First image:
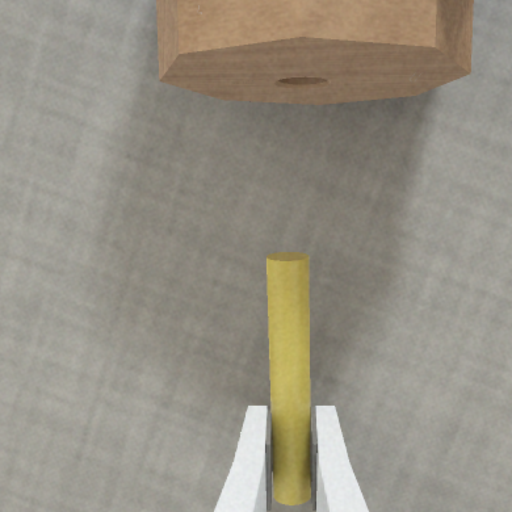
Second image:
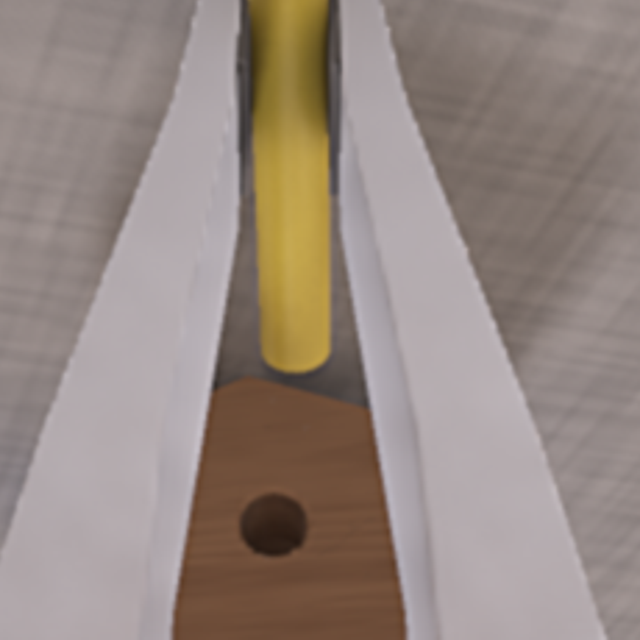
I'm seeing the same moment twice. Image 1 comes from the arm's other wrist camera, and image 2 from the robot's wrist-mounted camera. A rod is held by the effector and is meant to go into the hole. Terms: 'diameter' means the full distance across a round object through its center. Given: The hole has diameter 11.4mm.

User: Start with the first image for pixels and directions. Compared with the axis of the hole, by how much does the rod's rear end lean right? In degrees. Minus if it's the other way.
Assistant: 1
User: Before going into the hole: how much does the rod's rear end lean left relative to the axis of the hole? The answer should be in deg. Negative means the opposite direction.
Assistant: -1
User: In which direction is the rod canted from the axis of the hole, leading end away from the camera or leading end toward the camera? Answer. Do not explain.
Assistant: Toward
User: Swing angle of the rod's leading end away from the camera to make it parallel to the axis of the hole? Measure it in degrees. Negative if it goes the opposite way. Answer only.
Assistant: 11
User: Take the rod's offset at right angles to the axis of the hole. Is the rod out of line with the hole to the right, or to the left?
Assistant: left
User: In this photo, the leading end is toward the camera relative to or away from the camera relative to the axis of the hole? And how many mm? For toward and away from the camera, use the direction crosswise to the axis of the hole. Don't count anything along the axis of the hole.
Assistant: 7 mm away
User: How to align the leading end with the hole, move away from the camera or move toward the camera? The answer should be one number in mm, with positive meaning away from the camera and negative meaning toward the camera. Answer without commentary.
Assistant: -7
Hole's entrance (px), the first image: [302, 83]
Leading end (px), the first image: [287, 256]
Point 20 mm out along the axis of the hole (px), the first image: [303, 174]
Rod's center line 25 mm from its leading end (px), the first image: [289, 351]
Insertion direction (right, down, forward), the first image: [-0.01, -0.98, -0.20]
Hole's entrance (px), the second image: [273, 522]
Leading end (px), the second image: [295, 347]
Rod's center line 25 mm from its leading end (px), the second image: [292, 218]
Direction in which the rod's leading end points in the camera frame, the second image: [0.02, 0.87, 0.50]
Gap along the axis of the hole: 39 mm
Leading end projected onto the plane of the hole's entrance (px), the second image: [296, 482]
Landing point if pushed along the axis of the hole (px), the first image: [286, 89]
